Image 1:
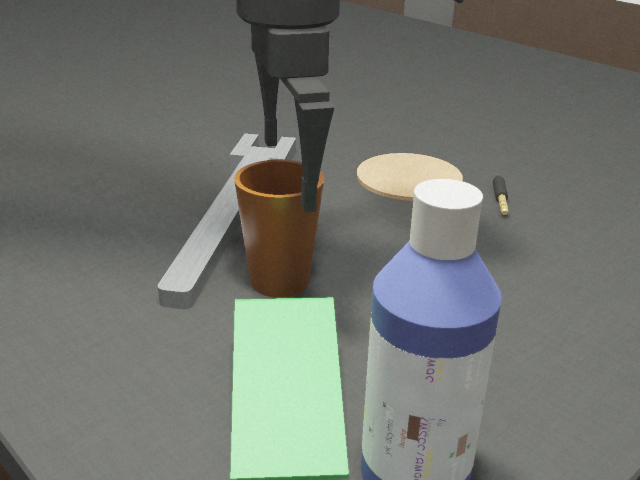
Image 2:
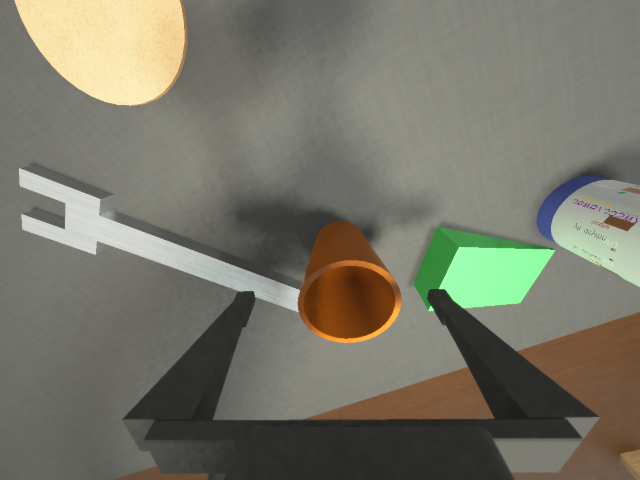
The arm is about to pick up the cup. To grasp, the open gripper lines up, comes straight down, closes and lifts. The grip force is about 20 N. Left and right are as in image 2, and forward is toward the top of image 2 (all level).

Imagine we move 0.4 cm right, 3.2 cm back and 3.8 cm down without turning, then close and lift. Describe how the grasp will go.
It slips out as the fingers close.
